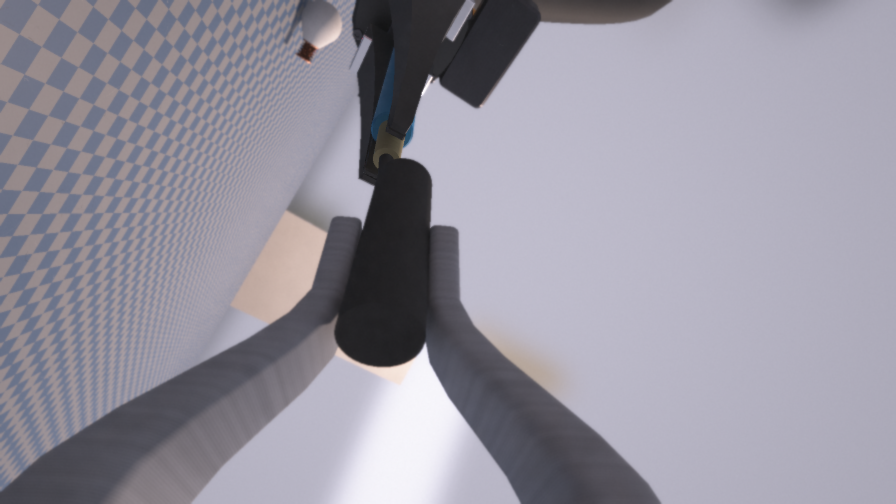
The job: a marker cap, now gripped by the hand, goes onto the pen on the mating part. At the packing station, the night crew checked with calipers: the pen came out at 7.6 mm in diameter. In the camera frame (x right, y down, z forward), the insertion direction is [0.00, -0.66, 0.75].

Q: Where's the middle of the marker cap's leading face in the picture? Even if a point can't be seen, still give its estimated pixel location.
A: (404, 183)
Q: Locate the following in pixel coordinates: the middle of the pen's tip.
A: (382, 182)
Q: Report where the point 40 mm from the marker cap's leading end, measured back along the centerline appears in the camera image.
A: (386, 300)
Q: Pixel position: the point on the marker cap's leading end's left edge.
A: (377, 178)
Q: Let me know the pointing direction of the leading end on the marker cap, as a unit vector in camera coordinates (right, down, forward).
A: [-0.01, -0.57, 0.82]
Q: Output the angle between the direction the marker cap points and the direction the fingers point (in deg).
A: 10°
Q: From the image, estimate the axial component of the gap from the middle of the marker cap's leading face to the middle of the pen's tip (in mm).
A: 3.6 mm
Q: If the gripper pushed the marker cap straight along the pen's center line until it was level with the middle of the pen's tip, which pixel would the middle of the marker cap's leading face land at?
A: (405, 175)
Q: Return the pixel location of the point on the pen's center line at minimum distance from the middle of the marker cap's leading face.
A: (380, 190)
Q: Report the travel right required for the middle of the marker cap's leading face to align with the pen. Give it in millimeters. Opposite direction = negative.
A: -5.2
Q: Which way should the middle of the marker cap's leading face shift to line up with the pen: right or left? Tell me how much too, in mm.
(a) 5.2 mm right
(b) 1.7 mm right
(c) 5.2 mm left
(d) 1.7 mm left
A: c
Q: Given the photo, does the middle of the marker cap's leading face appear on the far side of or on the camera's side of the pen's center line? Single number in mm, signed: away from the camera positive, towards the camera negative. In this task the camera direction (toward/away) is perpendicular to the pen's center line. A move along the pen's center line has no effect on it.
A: -3.1
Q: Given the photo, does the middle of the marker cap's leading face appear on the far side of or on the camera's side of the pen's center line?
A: Camera's side
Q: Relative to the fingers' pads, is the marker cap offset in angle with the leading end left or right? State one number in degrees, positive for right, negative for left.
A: 1
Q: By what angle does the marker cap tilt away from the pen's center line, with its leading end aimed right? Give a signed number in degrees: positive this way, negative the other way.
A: 1
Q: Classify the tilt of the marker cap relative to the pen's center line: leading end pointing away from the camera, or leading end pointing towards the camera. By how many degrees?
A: Away, 6°
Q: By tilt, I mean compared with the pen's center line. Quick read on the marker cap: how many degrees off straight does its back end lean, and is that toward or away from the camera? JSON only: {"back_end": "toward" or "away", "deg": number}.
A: {"back_end": "toward", "deg": 6}
